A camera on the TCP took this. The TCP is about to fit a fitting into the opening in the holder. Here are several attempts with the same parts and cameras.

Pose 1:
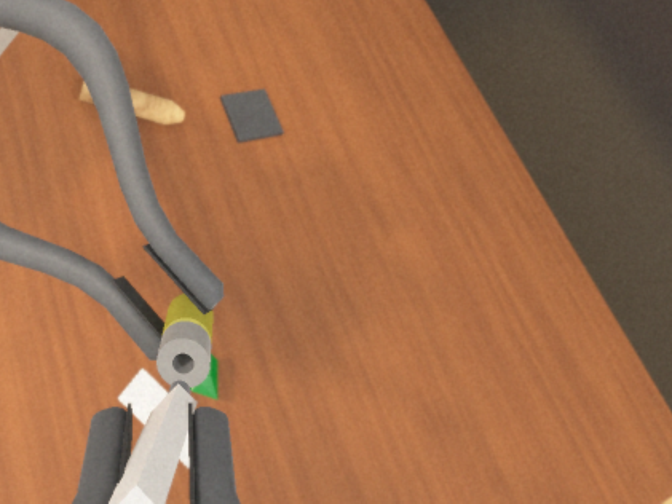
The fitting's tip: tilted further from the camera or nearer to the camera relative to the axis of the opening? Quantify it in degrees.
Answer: Further, 6 deg

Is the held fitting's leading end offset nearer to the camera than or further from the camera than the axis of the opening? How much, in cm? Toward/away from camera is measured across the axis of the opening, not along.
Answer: Further, 0.1 cm

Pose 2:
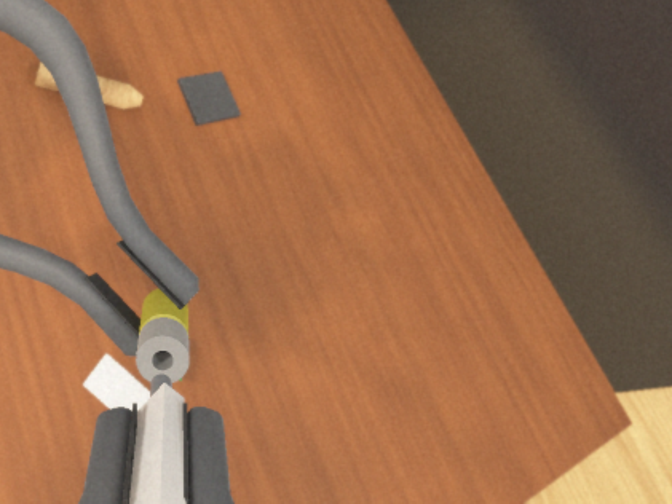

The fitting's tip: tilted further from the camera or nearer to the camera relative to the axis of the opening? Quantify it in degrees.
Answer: 0 deg

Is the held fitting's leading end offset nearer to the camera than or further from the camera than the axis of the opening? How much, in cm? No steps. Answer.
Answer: 0.0 cm

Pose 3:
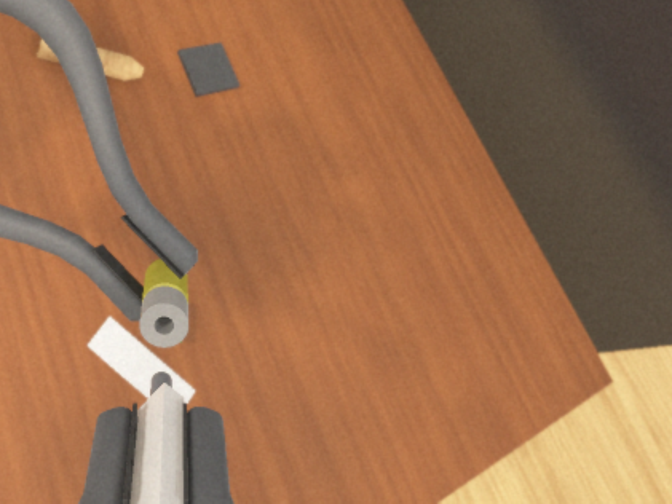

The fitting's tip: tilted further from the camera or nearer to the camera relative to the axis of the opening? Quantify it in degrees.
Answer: 0 deg

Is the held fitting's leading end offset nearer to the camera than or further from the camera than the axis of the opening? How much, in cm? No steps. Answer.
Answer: 0.0 cm

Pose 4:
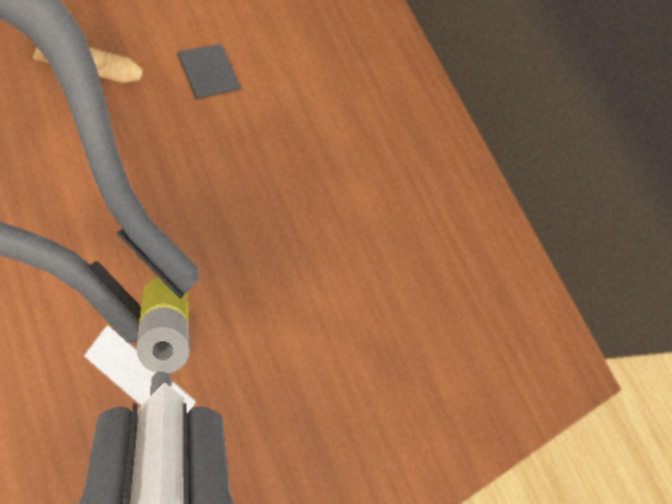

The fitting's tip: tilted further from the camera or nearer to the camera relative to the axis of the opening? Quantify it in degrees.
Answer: 0 deg

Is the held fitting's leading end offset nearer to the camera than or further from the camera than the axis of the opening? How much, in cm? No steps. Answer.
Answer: 0.0 cm

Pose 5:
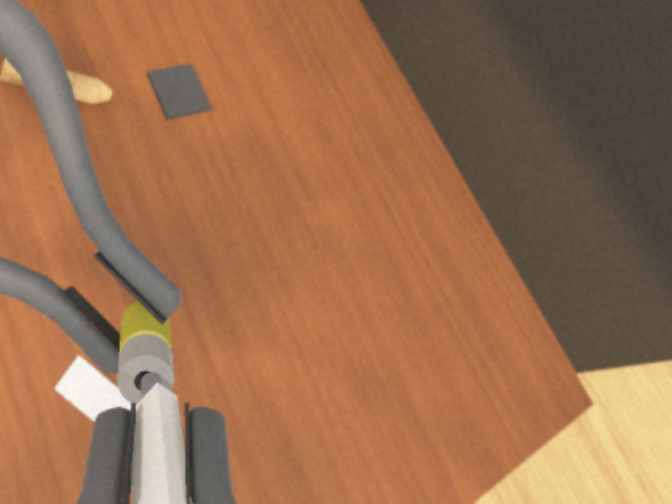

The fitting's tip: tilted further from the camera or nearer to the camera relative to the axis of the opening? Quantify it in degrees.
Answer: Nearer, 2 deg

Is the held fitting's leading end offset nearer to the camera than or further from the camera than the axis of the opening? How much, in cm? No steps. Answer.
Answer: 0.0 cm

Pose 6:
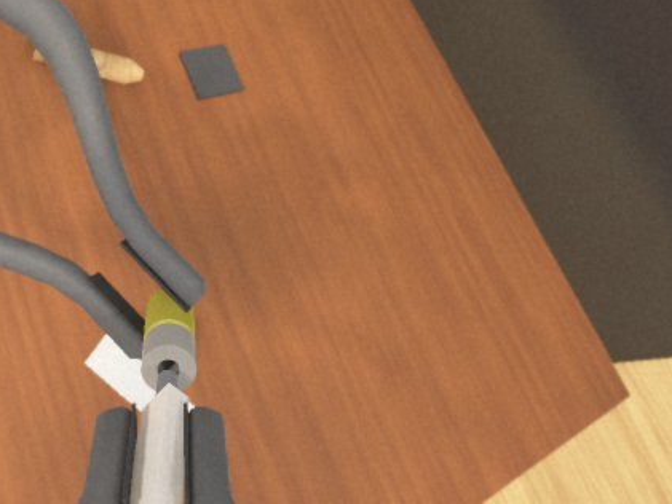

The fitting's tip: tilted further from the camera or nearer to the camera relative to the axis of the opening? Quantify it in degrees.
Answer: Nearer, 3 deg

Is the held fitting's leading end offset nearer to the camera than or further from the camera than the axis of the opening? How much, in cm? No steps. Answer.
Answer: 0.0 cm

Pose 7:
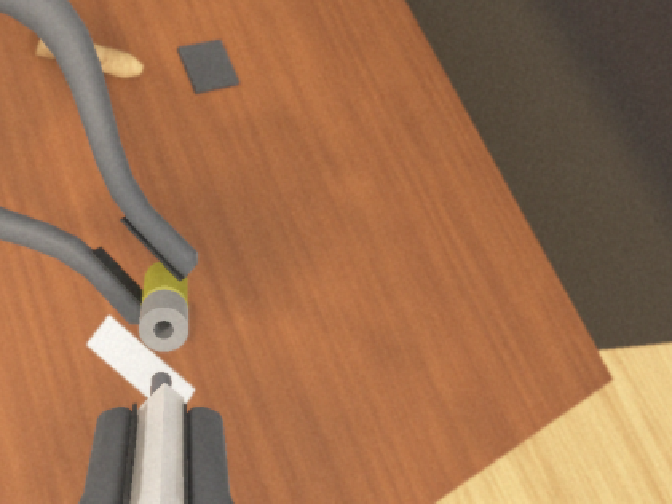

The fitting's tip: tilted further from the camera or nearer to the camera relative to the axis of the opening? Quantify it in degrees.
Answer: 0 deg

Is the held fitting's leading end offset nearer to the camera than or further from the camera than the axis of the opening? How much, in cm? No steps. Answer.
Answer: 0.0 cm

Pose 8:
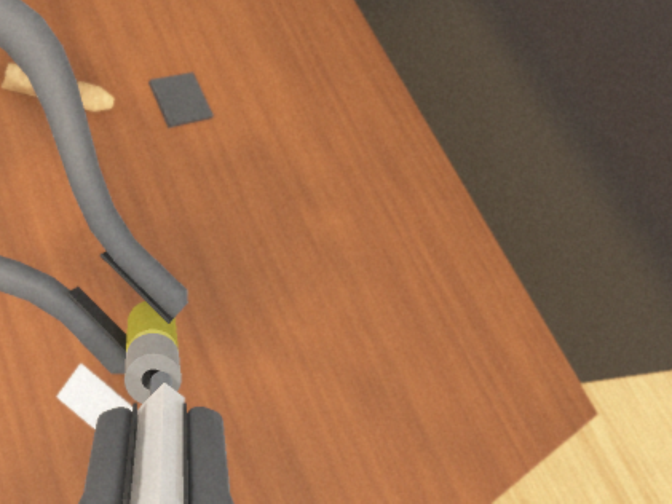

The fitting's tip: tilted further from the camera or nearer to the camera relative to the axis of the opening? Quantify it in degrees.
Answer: Nearer, 3 deg
